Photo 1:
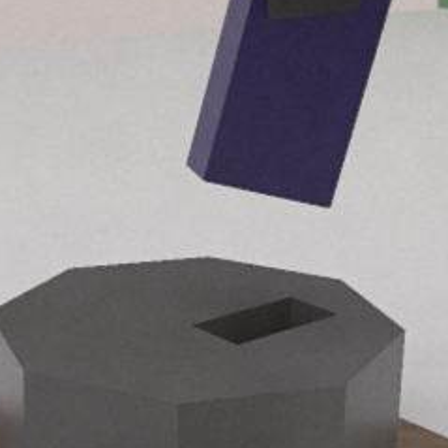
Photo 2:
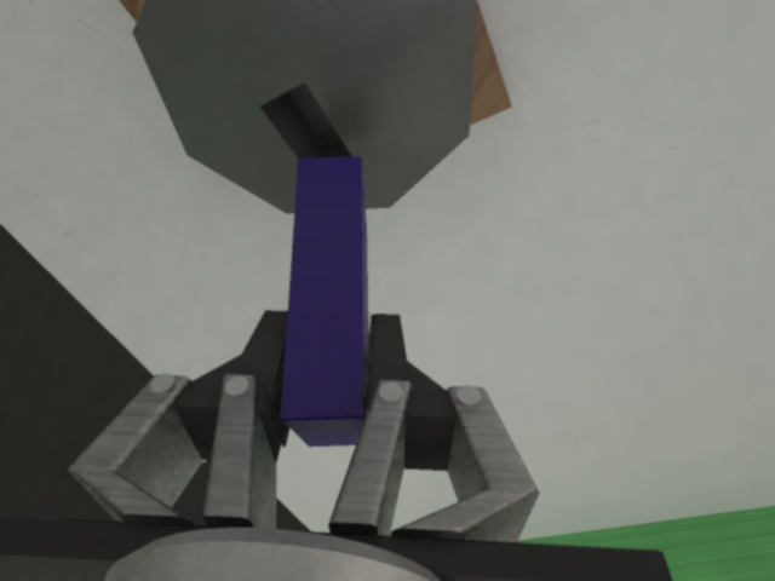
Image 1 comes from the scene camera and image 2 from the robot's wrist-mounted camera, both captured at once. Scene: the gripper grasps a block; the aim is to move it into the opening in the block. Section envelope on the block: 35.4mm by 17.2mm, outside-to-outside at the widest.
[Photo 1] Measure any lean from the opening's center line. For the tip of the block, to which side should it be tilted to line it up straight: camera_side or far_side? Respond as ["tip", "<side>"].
["tip", "far_side"]
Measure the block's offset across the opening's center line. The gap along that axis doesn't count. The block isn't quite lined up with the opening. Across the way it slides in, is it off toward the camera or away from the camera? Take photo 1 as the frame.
away
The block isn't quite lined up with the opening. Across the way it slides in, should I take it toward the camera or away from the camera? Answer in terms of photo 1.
toward
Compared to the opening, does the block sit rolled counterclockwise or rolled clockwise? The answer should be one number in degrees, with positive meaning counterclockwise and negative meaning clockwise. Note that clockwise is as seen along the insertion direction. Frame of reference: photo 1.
-26
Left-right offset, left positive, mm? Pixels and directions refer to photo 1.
3.3 mm
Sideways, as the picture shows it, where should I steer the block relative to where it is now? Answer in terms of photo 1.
Further right
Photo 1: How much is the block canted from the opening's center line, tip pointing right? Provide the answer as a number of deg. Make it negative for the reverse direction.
-14
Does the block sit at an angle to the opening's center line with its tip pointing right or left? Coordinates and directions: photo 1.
Left
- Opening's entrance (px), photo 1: [265, 319]
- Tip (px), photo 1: [257, 187]
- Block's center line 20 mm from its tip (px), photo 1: [278, 112]
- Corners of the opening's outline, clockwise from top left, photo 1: [190, 325], [291, 296], [338, 314], [237, 345]
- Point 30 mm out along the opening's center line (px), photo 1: [269, 208]
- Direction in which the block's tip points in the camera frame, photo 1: [-0.26, 0.92, 0.29]
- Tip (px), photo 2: [336, 196]
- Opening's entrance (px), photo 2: [312, 139]
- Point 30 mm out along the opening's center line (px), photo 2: [302, 192]
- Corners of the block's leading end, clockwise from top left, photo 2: [300, 158], [359, 156], [365, 227], [317, 229]
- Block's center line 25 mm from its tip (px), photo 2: [334, 268]
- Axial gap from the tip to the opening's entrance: 32.5 mm
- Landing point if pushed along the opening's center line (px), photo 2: [342, 138]
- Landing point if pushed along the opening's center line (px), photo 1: [253, 306]
